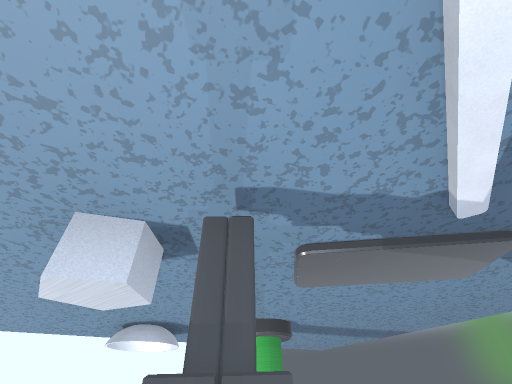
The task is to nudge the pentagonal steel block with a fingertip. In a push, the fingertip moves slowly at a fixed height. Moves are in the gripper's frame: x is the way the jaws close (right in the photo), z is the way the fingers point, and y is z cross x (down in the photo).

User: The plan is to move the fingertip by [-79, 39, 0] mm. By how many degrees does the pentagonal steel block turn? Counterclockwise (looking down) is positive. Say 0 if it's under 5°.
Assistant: 6

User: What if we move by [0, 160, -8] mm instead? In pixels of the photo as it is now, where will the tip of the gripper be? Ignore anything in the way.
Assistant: [240, 319]

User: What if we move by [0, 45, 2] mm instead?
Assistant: [235, 260]
